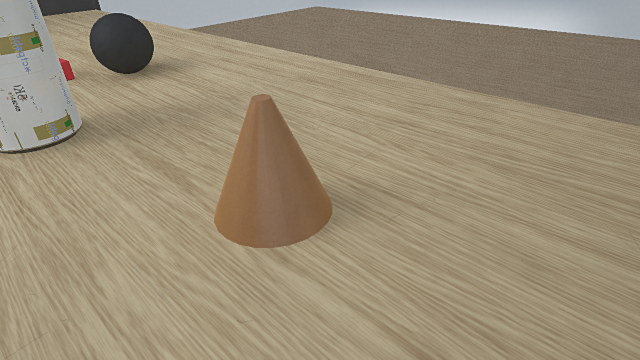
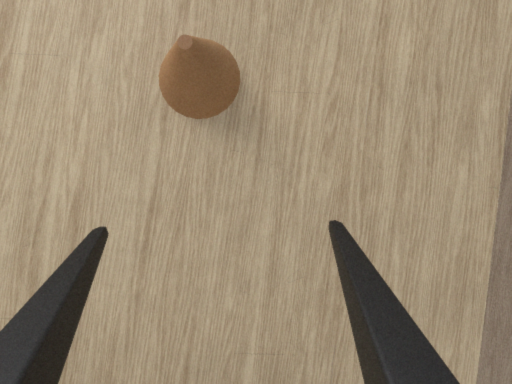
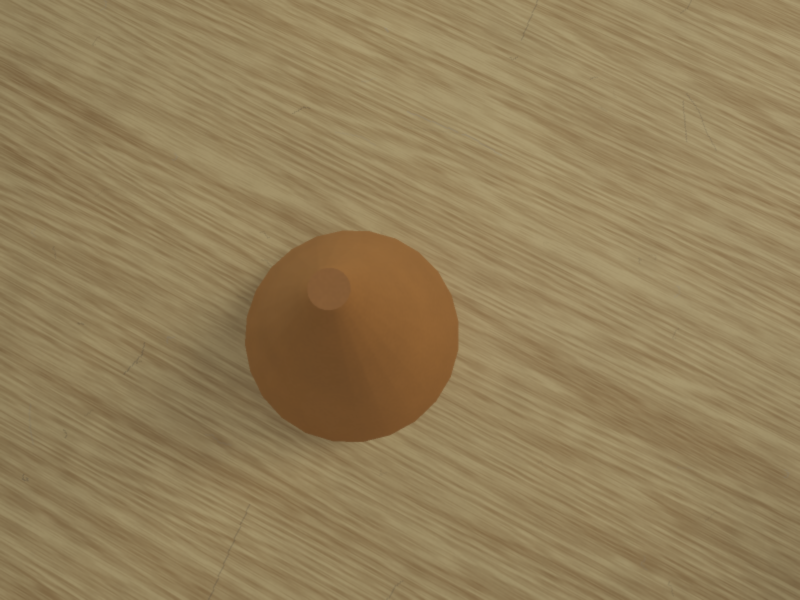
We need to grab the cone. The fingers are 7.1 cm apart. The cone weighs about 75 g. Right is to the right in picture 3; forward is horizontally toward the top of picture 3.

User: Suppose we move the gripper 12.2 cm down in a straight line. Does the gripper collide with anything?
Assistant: No.
